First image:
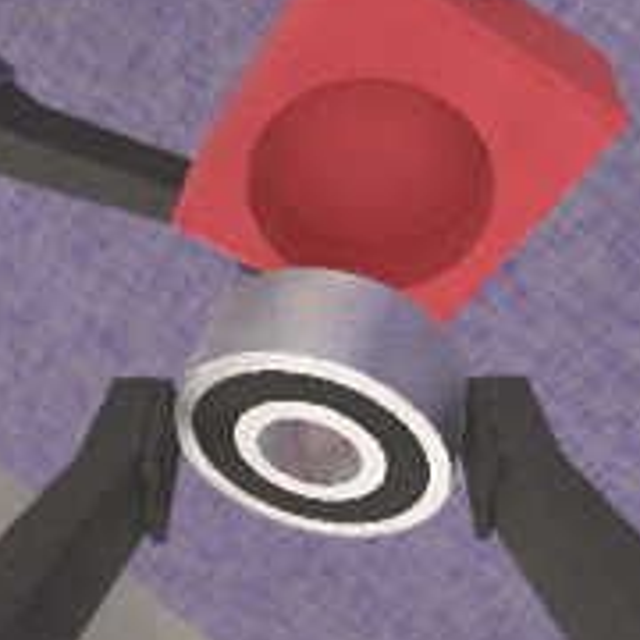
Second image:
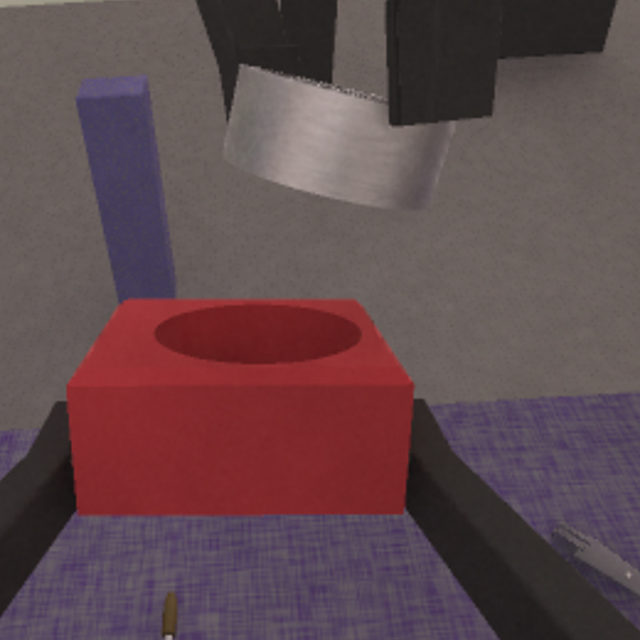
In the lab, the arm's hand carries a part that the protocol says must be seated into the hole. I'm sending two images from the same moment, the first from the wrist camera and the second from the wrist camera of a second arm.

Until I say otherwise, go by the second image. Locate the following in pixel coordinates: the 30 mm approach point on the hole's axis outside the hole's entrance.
(258, 177)
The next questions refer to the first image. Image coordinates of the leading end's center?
(337, 367)
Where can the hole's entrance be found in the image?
(370, 193)
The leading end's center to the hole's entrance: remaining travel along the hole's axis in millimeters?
29 mm
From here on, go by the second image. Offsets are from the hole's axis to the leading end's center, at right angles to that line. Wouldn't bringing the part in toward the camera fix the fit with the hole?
Yes
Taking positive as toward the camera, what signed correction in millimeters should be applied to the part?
+5 mm
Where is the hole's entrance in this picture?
(257, 330)
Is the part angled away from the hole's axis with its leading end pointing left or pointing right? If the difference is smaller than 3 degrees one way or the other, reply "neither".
left
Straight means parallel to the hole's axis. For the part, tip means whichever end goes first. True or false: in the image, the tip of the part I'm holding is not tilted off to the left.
False
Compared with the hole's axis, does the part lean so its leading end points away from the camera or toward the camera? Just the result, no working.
away
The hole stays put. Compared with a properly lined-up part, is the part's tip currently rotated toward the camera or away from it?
The tip is rotated 4° away from the camera.
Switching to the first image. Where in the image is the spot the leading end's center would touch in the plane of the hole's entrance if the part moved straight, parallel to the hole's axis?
(348, 257)
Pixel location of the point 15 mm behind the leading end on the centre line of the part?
(311, 445)
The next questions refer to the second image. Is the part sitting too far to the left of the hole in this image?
No
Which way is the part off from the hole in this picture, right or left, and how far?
Right, 13 mm
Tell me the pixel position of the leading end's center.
(325, 178)
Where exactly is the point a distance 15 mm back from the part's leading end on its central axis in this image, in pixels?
(346, 98)
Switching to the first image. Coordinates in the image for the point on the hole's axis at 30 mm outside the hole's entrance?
(362, 302)
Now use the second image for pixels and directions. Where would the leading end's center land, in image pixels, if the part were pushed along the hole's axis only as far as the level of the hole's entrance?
(320, 324)
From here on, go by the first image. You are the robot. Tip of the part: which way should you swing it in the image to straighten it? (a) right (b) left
b
